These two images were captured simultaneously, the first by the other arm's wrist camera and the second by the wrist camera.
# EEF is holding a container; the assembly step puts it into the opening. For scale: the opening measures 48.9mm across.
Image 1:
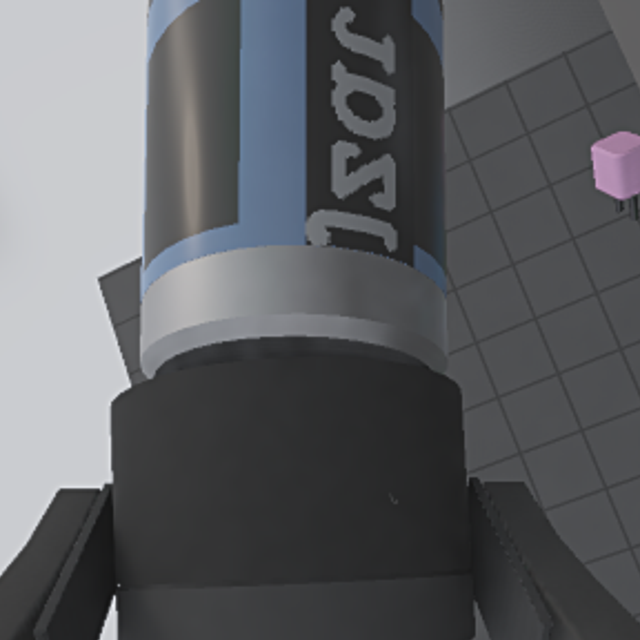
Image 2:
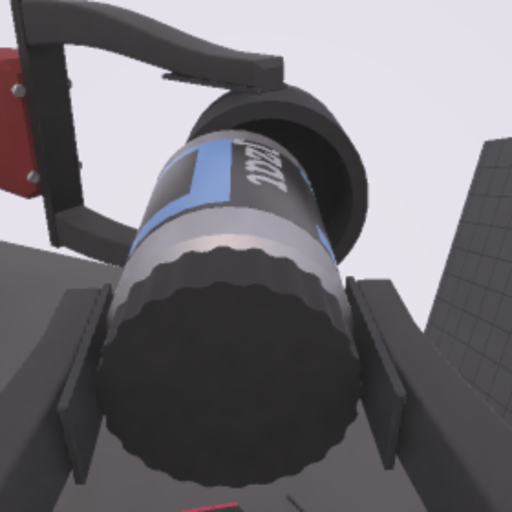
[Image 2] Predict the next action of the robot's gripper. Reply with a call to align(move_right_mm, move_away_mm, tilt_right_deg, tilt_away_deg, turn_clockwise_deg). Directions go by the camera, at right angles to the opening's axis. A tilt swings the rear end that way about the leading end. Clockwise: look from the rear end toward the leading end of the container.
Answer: align(10.5, -1.1, -1, -3, 0)
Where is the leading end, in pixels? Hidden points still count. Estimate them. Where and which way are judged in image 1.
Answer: x=293, y=386
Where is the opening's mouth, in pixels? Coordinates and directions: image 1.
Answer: x=286, y=411
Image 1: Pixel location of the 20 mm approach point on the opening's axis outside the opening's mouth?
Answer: x=280, y=295
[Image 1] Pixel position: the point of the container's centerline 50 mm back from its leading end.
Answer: x=294, y=80
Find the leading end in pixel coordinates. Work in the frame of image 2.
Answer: x=233, y=209
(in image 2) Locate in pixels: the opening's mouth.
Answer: x=269, y=205
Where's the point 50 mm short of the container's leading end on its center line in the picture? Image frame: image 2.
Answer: x=231, y=297
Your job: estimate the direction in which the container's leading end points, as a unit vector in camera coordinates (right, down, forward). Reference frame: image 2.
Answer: [-0.03, -0.53, 0.85]
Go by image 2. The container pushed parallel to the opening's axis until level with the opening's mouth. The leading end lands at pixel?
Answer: x=233, y=208
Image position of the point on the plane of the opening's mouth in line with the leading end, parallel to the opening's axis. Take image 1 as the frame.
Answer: x=294, y=394
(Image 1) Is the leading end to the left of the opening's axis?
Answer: No
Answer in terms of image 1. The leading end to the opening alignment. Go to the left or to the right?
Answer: Left
